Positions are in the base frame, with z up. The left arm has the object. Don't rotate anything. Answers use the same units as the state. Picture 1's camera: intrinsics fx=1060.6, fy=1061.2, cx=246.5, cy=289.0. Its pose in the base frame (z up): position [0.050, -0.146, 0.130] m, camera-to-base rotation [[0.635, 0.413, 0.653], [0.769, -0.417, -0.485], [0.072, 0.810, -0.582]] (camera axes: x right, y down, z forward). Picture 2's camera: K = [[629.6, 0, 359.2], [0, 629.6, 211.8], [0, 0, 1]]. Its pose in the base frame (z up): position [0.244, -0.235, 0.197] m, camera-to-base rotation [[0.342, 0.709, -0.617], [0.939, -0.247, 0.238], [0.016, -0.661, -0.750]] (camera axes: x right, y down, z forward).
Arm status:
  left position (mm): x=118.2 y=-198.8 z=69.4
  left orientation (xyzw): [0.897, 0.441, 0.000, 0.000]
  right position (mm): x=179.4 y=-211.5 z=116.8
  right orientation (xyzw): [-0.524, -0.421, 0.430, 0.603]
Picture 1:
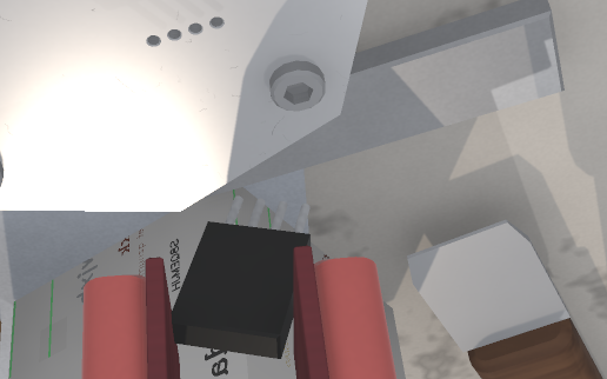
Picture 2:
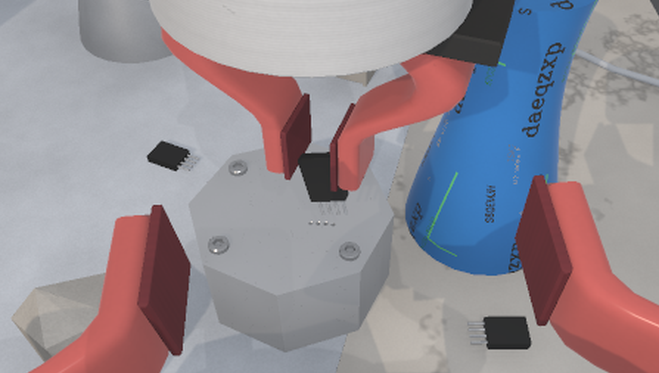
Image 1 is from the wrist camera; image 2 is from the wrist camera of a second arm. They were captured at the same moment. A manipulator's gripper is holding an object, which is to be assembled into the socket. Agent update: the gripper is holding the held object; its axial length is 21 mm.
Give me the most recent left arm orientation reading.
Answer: [0.897, 0.441, 0.000, 0.000]
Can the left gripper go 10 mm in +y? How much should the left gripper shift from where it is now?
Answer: x=0.0 y=10.0 z=0.0
